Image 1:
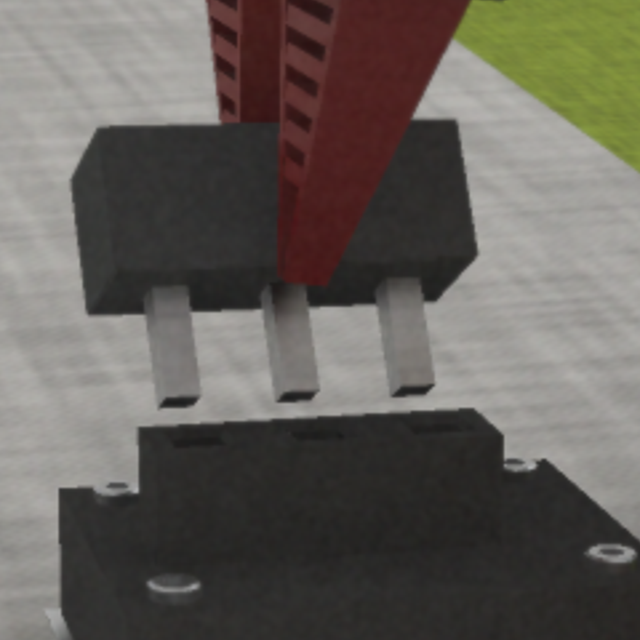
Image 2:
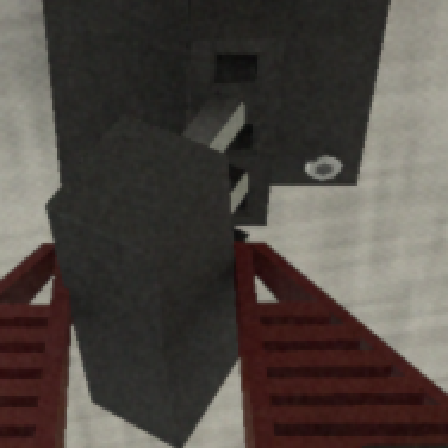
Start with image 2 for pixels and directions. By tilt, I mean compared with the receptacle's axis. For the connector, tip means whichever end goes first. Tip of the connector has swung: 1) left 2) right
2

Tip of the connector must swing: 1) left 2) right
1

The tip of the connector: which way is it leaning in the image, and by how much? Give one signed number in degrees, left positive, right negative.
-32°

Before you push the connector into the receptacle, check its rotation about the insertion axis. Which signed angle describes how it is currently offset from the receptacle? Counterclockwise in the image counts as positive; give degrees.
+5°

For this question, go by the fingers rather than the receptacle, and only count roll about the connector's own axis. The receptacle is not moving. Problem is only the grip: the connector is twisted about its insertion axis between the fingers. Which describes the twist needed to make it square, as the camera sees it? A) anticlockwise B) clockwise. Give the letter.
B

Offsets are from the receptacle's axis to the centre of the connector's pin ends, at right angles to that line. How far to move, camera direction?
2 mm toward the camera.

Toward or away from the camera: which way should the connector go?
Toward the camera

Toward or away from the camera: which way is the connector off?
Away from the camera
